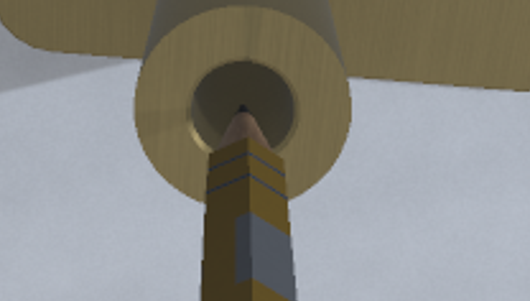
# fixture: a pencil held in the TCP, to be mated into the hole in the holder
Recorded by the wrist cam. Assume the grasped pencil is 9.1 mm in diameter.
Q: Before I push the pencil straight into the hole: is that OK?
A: Yes. It's lined up and straight, so push it straight in.
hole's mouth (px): [242, 112]
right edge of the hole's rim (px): [294, 112]
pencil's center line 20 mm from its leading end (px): [244, 176]
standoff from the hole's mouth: 1.8 mm
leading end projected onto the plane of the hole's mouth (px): [243, 102]
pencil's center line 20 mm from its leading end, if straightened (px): [243, 176]
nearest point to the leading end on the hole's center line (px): [242, 117]
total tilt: 0°
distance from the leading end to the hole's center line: 1.3 mm
